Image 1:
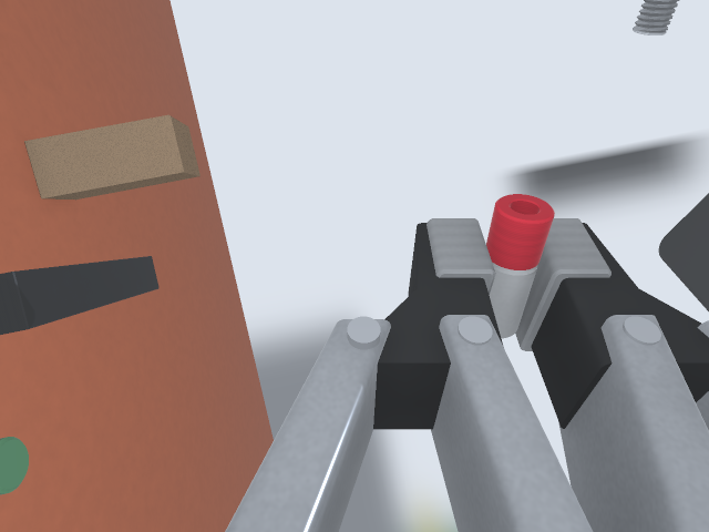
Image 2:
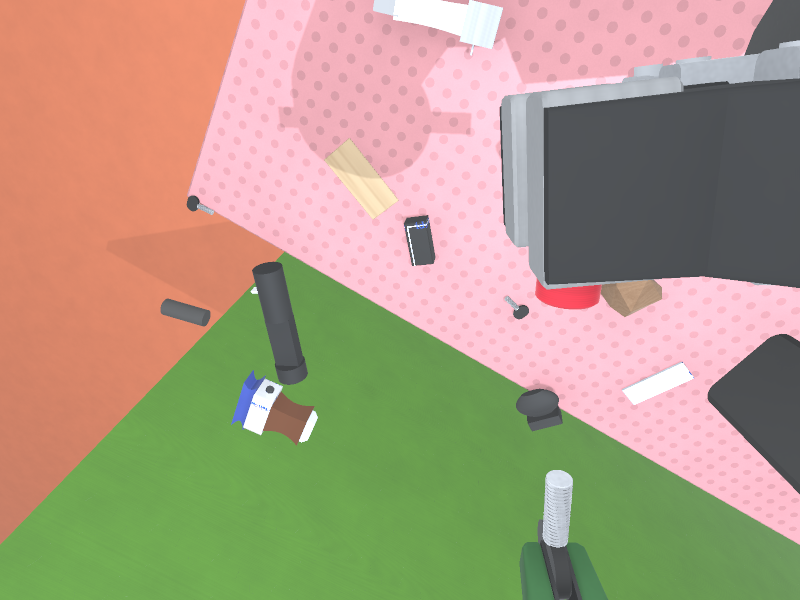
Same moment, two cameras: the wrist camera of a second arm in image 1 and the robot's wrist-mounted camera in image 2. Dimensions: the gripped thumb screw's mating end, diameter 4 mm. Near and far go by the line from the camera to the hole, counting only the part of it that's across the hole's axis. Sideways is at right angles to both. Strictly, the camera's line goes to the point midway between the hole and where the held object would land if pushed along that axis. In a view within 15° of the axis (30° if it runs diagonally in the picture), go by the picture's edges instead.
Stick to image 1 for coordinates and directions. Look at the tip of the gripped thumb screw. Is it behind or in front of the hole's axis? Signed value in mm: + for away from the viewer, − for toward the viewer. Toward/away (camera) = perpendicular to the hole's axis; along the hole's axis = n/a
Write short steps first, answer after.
Image 1: tip at (648, 32), hole at (525, 206)
Image 2: tip at (559, 478), hole at (566, 298)
Let g be the gap along the axis, d the offset away from image 1's camera, and s the offset to the right in image 1
s ≈ 8.6 mm
In image 1 it looks 24.4 mm out along the axis: 0.89 g + 0.46 d - 0.03 s = 24.4
In image 2 it looks 2.3 mm across the axis (right is positive): -0.7 d + 0.72 s = 2.3
Solving: g = 24.8 mm, d = 5.6 mm
Answer: 5.6
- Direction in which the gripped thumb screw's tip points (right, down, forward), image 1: [0.00, 0.75, 0.66]
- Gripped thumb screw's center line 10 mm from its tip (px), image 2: (555, 528)
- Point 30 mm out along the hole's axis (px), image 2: (545, 459)
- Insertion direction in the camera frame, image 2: [0.00, -0.93, -0.37]
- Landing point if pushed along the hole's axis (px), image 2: (581, 326)
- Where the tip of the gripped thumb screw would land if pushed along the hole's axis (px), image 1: (585, 203)
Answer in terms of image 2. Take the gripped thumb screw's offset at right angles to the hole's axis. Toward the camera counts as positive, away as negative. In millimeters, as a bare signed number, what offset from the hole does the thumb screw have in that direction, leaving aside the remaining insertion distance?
9.9
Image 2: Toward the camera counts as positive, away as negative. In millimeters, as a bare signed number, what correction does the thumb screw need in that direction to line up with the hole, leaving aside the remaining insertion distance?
-9.9
